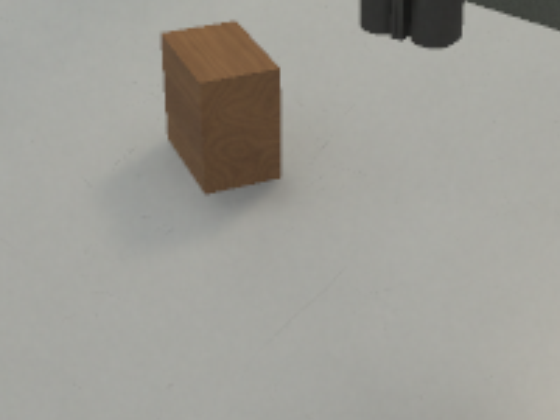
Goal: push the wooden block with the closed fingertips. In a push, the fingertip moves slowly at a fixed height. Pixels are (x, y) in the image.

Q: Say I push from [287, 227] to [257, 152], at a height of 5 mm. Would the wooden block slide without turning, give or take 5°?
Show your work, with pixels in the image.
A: In the image, it goes mostly up.
The center of mass is at [221, 105]. Projected to the push's height, it's at [222, 146].
The push's line passes right of the center of mass.
Pushing up, right of the center of mass, turns it counterclockwise.
Answer: No
